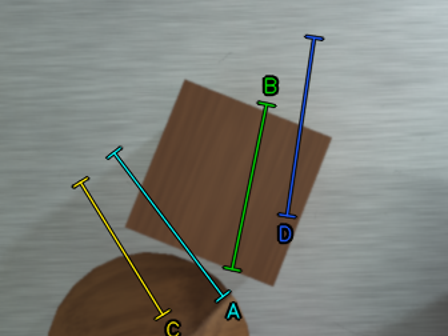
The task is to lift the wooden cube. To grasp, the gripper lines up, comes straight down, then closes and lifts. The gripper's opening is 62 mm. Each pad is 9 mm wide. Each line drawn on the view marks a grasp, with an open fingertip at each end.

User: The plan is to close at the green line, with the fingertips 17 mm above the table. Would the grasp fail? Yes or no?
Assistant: No
